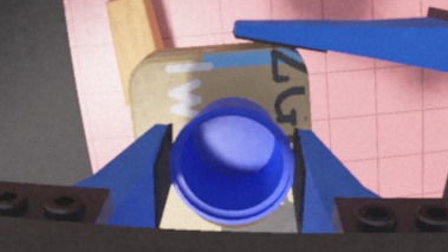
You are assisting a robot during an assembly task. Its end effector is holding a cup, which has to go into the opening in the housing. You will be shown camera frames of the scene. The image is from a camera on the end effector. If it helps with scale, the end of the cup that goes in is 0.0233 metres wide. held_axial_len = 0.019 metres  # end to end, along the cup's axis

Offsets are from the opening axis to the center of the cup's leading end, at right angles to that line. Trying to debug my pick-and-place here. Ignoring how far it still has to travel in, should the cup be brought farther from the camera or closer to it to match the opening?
Farther
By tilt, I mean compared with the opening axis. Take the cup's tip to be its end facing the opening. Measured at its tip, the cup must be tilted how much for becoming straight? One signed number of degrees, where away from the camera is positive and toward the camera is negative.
+4°
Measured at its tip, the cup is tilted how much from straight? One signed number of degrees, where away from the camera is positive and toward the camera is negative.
-4°
